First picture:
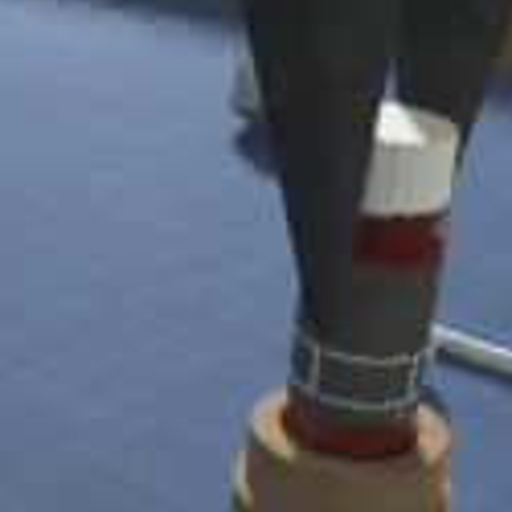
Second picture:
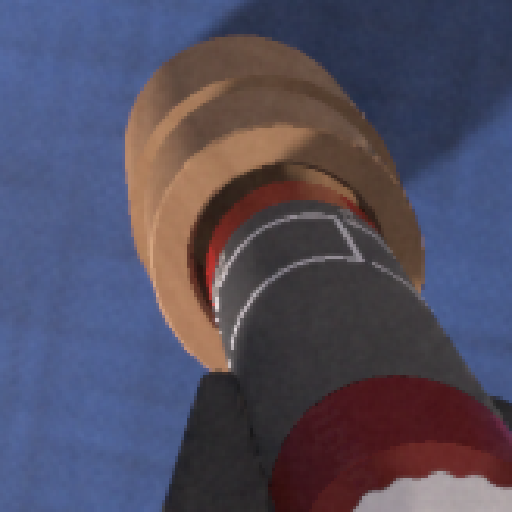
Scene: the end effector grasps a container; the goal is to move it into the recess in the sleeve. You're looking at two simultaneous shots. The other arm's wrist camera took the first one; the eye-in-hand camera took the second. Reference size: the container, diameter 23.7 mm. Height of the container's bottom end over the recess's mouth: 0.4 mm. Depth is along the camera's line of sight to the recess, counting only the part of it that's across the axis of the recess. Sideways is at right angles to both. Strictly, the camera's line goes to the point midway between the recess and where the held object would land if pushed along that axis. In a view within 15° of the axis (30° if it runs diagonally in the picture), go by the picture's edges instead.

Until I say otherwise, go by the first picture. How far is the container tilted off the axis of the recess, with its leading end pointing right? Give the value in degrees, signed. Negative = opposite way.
-1
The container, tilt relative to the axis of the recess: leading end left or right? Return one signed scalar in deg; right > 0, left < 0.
-1
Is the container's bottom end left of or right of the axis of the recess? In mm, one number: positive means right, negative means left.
0
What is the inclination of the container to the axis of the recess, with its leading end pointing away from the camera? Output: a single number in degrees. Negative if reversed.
1
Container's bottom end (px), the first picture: [349, 424]
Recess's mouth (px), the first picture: [350, 425]
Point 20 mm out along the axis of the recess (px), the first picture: [362, 324]
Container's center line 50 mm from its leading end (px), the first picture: [385, 161]
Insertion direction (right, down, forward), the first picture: [-0.05, 0.83, 0.56]
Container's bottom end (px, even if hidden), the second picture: [293, 263]
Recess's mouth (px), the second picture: [287, 260]
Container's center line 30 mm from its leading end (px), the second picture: [378, 455]
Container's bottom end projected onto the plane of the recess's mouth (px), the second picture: [292, 261]
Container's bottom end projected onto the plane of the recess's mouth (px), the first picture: [348, 426]
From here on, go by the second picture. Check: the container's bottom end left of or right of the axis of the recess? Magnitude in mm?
Right, 1 mm
